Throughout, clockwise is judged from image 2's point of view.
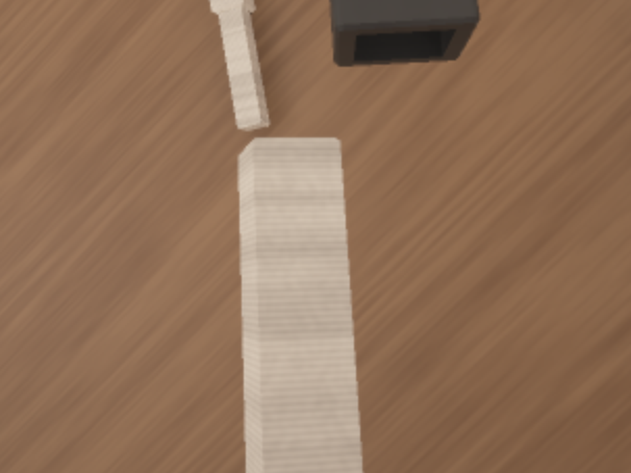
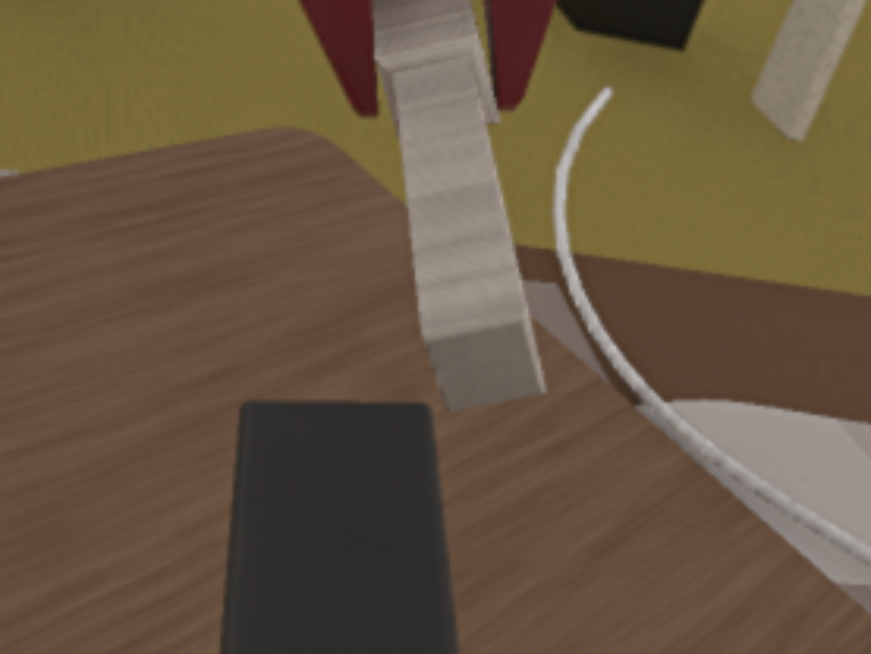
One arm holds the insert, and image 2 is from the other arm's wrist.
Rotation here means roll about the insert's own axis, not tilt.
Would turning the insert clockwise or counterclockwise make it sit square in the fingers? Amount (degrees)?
Clockwise, 12°
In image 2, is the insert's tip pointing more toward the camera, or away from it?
Toward
